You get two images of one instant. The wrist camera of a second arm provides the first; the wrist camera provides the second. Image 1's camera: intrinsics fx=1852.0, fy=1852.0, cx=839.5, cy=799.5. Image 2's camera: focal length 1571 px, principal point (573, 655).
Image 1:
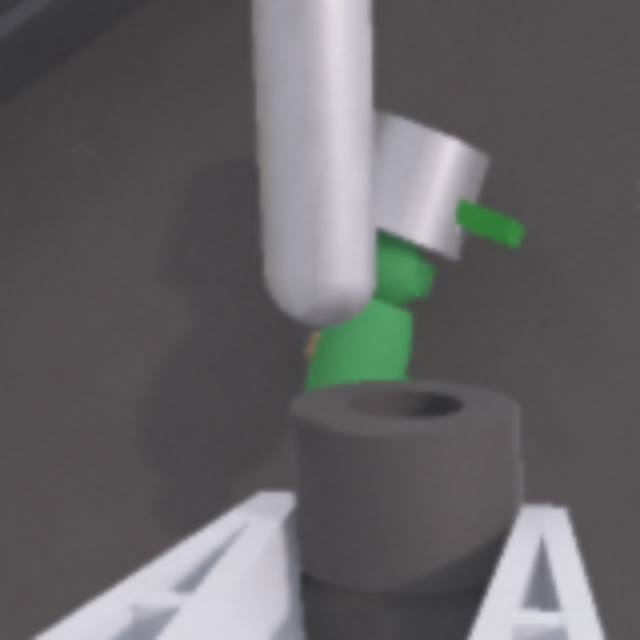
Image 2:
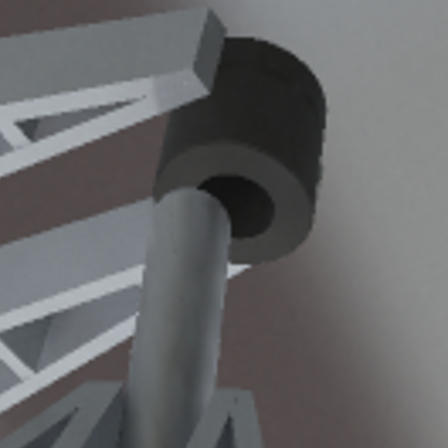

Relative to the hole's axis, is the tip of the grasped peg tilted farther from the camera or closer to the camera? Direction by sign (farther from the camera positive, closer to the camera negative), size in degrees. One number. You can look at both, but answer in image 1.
-2
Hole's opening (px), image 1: (405, 404)
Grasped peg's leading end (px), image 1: (322, 325)
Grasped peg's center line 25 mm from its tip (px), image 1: (312, 34)
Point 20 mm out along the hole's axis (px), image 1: (397, 183)
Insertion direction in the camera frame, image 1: [-0.06, 0.90, 0.43]
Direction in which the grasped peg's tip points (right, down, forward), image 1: [-0.07, 0.92, 0.39]
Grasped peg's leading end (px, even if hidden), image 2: (194, 203)
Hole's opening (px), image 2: (233, 207)
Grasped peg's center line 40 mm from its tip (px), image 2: (164, 435)
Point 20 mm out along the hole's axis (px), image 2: (216, 312)
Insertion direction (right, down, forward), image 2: [-0.01, -0.83, 0.55]
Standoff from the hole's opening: 7.0 mm
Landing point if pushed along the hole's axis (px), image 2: (200, 167)
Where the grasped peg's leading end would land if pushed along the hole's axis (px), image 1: (326, 400)
